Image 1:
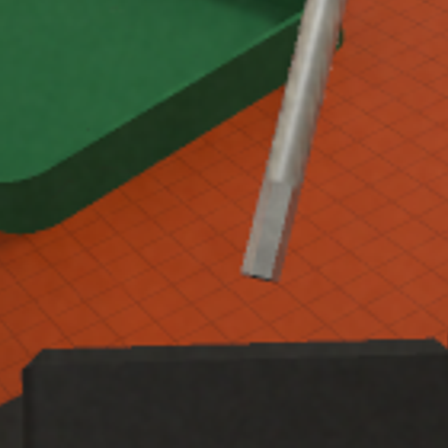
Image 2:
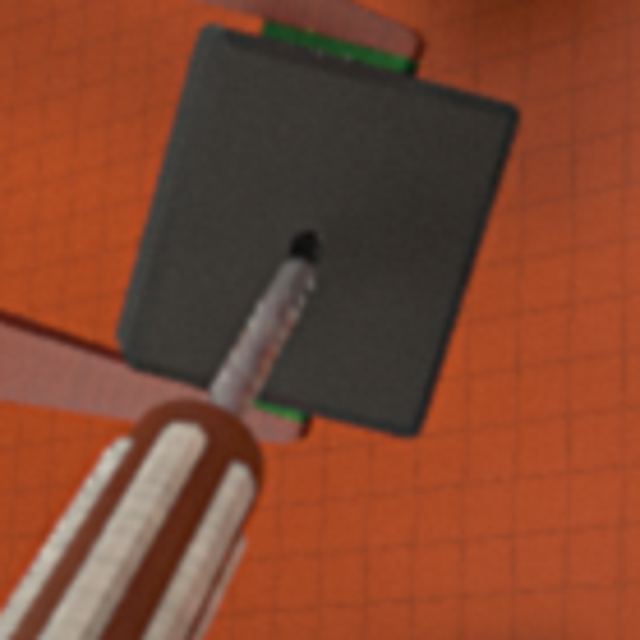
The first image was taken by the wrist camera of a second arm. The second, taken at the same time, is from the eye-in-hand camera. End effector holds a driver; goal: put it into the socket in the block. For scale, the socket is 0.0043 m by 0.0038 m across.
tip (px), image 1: (259, 279)
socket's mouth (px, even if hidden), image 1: (241, 376)
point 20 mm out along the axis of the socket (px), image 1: (232, 191)
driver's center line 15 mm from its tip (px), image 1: (294, 136)
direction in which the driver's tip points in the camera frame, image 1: [-0.23, 0.97, 0.03]
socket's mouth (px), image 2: (307, 248)
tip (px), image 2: (297, 275)
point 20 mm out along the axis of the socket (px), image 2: (340, 276)
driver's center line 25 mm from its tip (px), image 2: (252, 358)
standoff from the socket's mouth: 9.6 mm
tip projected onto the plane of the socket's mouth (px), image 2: (283, 262)
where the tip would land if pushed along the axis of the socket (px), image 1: (264, 371)

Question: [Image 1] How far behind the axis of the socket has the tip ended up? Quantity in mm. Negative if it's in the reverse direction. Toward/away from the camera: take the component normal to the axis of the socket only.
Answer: -2.0

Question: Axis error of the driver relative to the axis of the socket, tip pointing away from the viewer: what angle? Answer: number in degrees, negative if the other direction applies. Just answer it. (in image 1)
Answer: 14.9

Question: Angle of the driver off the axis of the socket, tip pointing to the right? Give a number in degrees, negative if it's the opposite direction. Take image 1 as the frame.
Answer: -16.3

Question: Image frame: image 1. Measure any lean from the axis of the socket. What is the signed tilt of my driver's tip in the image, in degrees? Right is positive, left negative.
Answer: -16.3°

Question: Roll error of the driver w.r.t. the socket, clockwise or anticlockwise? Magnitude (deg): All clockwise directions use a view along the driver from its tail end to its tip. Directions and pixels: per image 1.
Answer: Unclear from this view: probably between 21.0 degrees clockwise and 10.0 degrees anticlockwise. I'd look again from closer, or from another side.
